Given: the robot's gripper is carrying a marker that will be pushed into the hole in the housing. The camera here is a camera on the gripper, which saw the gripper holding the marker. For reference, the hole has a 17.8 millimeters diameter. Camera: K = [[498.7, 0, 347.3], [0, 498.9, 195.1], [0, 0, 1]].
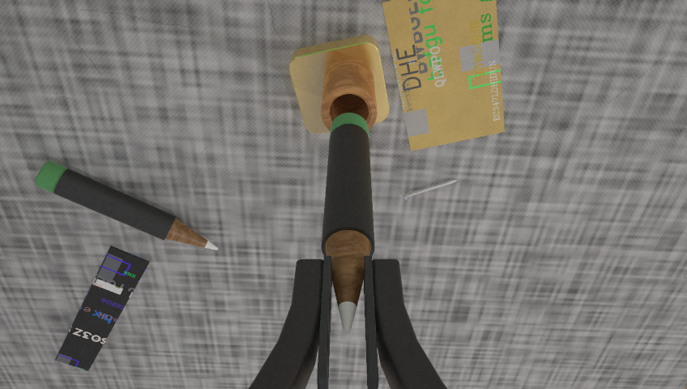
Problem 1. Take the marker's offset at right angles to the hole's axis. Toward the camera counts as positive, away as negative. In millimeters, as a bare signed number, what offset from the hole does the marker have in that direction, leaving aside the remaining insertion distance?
-3
